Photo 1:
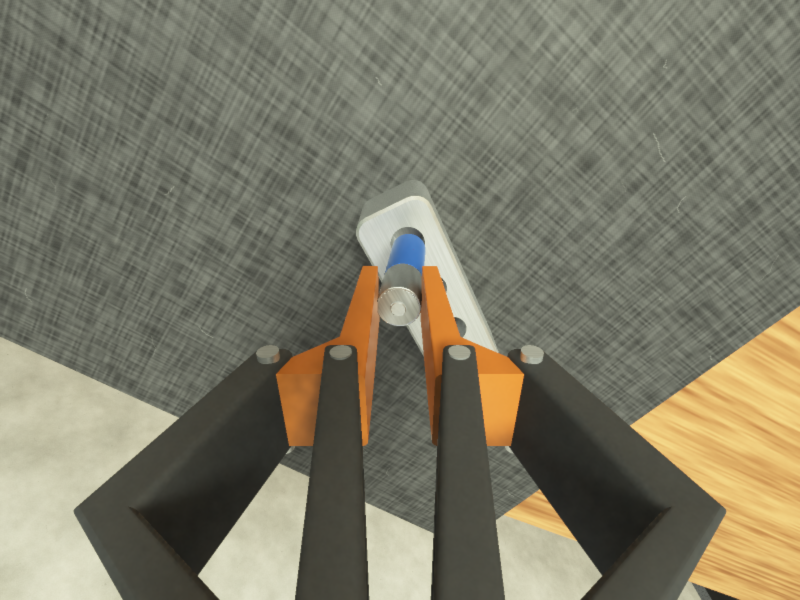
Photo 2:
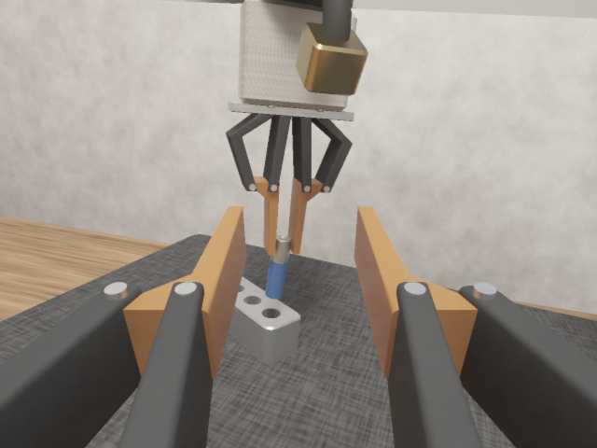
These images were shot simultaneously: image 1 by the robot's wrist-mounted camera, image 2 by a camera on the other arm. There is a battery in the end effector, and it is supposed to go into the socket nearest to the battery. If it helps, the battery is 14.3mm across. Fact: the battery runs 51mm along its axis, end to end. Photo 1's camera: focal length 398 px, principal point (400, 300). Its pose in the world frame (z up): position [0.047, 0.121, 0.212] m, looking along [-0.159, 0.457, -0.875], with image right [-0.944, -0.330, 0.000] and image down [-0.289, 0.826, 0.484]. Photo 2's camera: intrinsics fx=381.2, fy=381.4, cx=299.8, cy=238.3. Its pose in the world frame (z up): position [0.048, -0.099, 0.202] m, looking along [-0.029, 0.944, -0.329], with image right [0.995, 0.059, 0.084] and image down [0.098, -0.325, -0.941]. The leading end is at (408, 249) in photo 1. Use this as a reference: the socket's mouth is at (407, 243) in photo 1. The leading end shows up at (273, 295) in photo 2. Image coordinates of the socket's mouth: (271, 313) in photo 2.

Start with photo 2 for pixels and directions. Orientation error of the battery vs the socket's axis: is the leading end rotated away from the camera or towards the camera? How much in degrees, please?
Towards, 1°
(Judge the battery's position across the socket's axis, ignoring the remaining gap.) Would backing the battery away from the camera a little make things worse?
No
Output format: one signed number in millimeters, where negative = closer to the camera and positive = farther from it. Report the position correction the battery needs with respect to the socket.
4.6
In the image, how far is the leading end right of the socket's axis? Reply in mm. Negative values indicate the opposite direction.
1.1
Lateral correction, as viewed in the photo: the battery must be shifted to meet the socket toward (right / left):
Left
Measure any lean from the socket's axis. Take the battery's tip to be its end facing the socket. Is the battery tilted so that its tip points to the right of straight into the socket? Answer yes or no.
no
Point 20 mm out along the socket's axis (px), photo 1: (408, 260)
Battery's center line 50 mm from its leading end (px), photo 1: (398, 307)
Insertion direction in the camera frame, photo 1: [0.00, -0.48, 0.88]
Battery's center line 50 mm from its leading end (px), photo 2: (282, 238)
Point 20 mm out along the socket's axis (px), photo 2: (272, 292)
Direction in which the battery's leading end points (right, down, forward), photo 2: [-0.17, 0.94, 0.31]
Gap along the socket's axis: 19.6 mm
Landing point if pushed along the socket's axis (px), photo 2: (272, 316)
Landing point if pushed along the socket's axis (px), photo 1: (407, 233)
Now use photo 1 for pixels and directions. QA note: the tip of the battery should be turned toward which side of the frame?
Left
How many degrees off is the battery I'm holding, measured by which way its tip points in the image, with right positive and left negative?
5°
